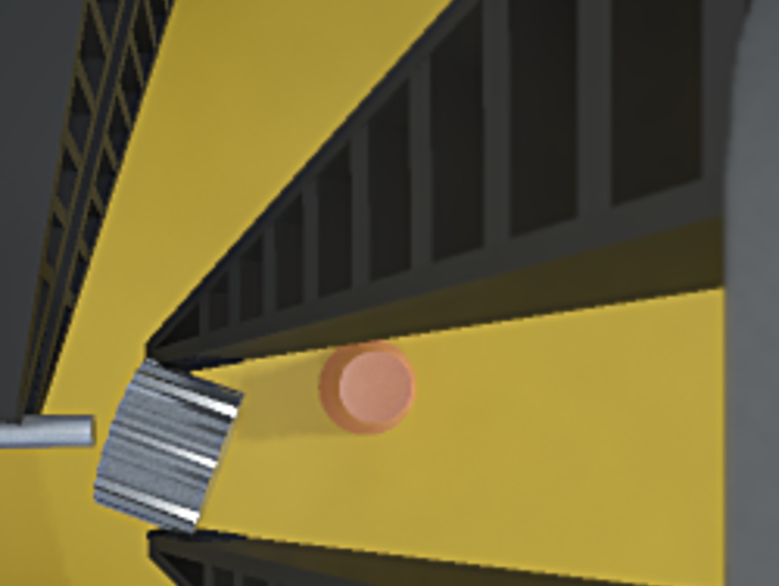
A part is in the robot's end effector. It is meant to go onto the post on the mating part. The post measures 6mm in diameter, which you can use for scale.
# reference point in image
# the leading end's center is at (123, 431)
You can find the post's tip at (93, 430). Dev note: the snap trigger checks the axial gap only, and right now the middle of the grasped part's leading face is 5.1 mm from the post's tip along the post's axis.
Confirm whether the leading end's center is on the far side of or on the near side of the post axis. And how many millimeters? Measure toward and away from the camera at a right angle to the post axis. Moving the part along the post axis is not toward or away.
Unclear from this view: probably between 3 mm to the near side and 11 mm to the far side. A closer look or another angle would help.

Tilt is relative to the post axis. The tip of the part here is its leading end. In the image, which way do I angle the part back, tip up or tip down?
Tip down

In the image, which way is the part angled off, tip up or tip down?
Tip up

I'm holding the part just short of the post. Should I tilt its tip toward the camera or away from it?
Toward the camera.

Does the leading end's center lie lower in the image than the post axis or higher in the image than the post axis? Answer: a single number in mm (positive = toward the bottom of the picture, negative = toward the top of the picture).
0
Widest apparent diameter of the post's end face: 33 px
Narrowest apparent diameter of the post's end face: 6 px
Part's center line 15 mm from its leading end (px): (200, 459)
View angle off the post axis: 80 degrees
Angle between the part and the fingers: 58 degrees
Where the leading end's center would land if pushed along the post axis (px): (95, 431)
